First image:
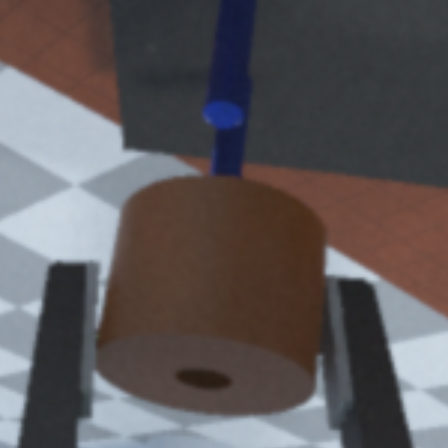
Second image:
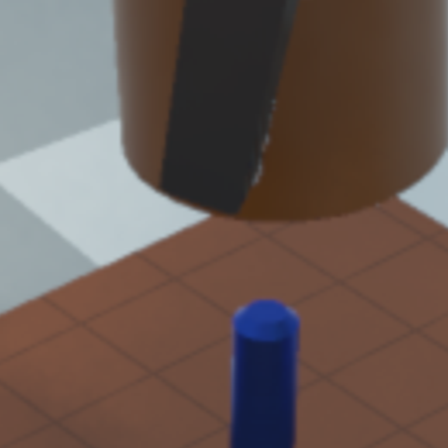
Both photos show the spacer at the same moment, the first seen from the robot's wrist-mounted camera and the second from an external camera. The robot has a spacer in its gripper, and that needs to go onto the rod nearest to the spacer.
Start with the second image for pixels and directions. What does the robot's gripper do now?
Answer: Tilt the spacer's back end 3 degrees right, pivoting on its leading end. Move the spacer 1.2 mm left and 2.6 mm to the far side. Then push it straight on.
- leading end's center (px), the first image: (223, 230)
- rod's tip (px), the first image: (222, 120)
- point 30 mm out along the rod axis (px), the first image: (196, 297)
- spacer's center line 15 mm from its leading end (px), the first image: (210, 332)
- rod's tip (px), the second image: (266, 311)
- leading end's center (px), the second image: (286, 135)
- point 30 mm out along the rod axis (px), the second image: (275, 22)
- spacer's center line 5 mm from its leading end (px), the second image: (284, 85)
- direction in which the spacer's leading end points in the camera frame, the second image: [-0.01, 0.85, 0.53]
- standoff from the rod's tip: 20.2 mm
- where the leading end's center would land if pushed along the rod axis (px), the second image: (279, 328)
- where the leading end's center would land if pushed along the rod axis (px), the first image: (238, 115)
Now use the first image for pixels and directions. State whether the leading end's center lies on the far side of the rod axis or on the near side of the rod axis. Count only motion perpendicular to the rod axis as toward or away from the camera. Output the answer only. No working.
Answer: near side
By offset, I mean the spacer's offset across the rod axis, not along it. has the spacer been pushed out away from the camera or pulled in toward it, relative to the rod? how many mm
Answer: pulled in toward the camera, 1.7 mm
